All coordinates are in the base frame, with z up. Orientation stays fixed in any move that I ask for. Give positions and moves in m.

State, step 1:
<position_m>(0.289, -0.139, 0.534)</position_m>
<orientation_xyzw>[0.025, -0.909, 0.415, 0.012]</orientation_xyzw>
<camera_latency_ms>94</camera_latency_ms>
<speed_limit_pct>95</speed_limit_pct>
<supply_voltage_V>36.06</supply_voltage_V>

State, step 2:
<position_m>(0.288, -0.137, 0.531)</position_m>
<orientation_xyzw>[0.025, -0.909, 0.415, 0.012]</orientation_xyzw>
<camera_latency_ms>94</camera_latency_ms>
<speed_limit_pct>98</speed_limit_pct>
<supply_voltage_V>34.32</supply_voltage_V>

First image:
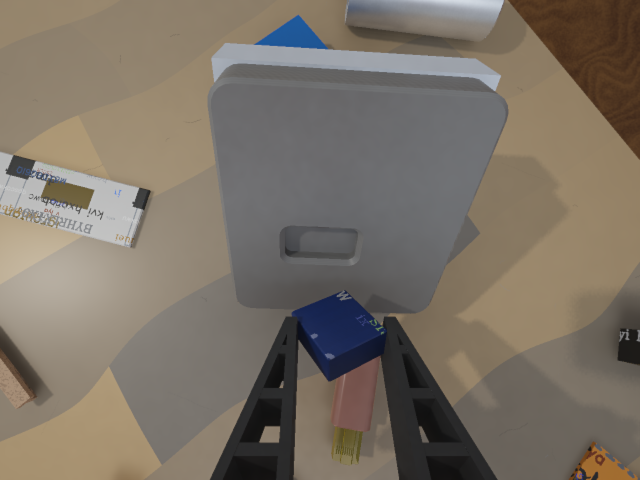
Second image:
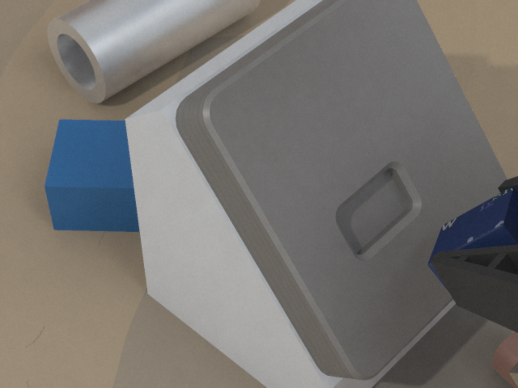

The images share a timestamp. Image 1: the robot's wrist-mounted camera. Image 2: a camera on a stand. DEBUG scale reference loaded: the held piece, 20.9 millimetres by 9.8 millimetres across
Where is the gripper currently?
(0.288, -0.137, 0.531)
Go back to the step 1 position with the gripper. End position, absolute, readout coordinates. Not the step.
(0.289, -0.139, 0.534)
